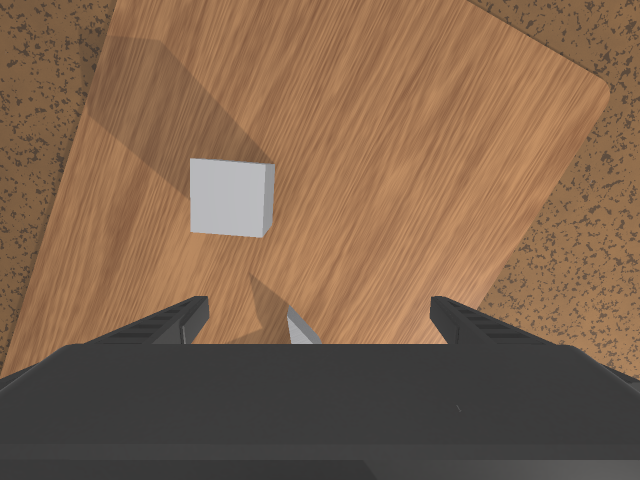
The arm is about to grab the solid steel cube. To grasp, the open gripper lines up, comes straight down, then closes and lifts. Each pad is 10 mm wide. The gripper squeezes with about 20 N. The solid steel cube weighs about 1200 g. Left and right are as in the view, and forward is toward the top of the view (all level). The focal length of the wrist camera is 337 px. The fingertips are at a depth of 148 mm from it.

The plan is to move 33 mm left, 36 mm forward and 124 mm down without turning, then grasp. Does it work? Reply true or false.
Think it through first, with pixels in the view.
Open fingertips: [214, 197] and [339, 197]
Their height above the table: 34 mm
Way in: a finger hits the solid steel cube at [205, 192].
Answer: false
